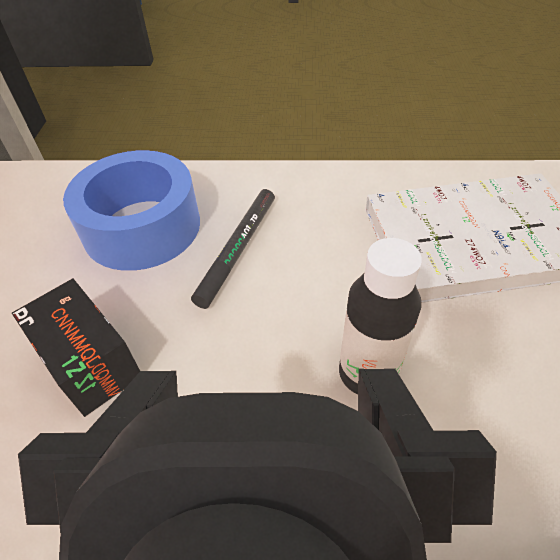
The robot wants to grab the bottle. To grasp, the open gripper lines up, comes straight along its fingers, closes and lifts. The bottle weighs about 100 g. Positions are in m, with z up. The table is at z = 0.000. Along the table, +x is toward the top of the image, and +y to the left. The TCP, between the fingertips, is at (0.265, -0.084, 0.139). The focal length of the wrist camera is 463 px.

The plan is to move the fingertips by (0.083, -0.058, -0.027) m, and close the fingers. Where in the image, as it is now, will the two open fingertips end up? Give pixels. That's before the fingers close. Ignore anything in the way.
(317, 270) and (445, 268)

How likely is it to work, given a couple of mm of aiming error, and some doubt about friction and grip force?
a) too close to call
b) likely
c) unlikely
b

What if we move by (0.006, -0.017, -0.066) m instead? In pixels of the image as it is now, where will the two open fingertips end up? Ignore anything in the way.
(240, 440) and (378, 439)

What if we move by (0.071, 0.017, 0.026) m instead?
(151, 215) and (307, 212)
